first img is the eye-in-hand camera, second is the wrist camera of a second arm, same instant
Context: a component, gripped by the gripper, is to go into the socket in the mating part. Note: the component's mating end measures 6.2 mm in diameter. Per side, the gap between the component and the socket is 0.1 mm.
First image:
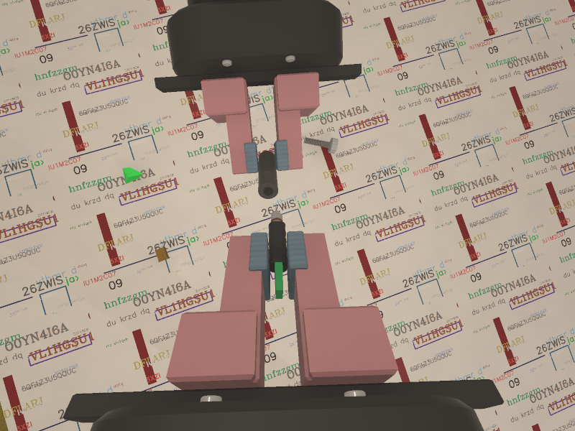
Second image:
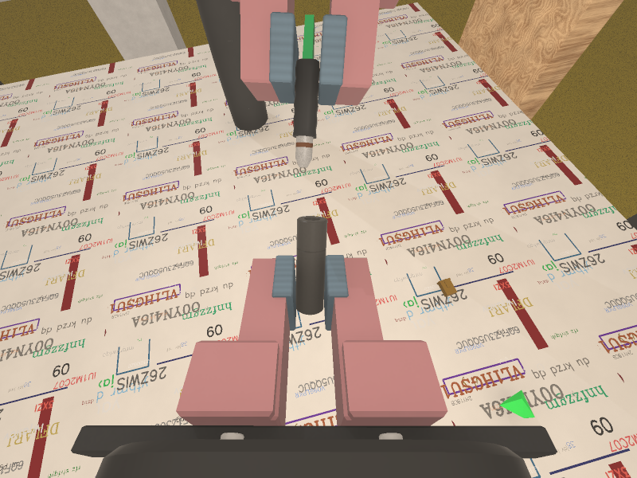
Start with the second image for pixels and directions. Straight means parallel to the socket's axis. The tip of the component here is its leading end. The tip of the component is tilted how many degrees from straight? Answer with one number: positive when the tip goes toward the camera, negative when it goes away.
+2.2°
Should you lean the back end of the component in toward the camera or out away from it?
toward
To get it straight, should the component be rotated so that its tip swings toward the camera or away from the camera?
Away from the camera
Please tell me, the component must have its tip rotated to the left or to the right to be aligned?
To the right.
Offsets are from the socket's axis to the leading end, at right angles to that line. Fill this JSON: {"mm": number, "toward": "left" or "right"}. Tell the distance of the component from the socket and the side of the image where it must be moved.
{"mm": 4, "toward": "right"}
